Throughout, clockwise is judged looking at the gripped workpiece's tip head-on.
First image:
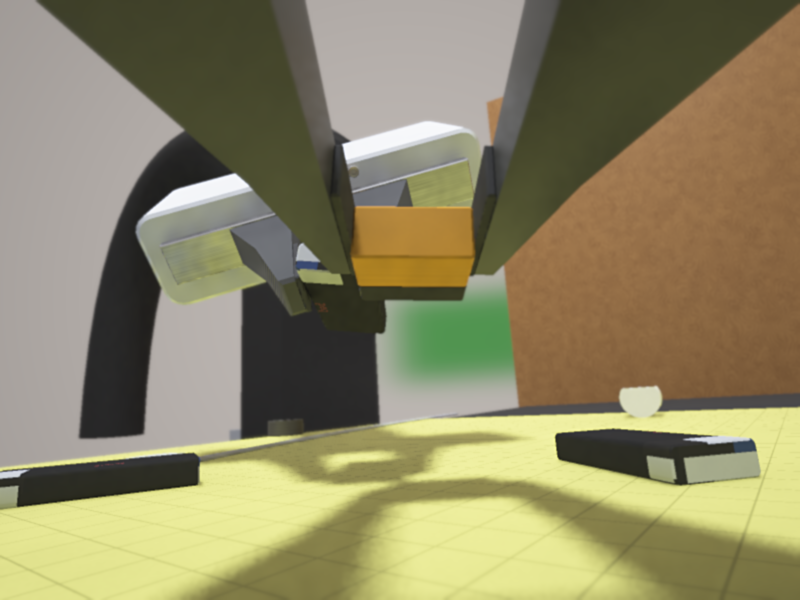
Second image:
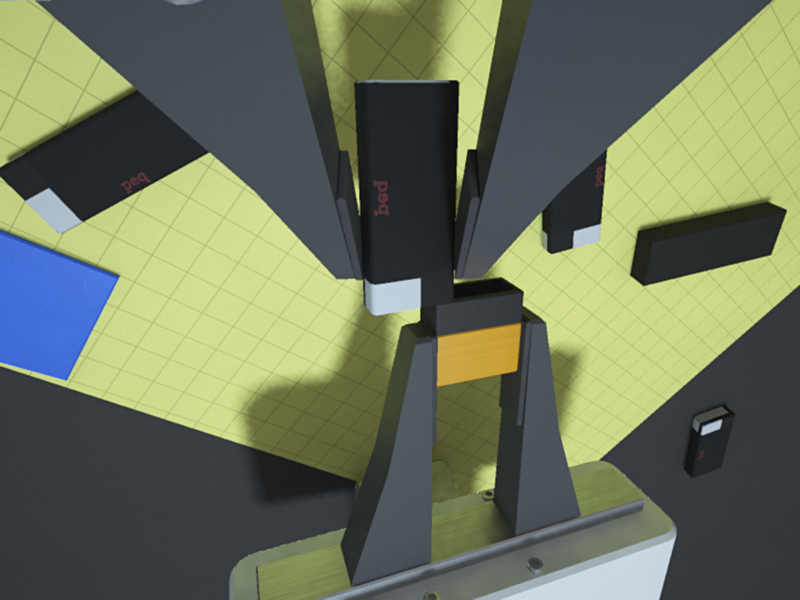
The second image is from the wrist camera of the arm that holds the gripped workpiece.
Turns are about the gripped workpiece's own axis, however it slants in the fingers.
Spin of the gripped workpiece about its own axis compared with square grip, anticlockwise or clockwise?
clockwise

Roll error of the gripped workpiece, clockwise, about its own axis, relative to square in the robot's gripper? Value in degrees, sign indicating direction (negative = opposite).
23
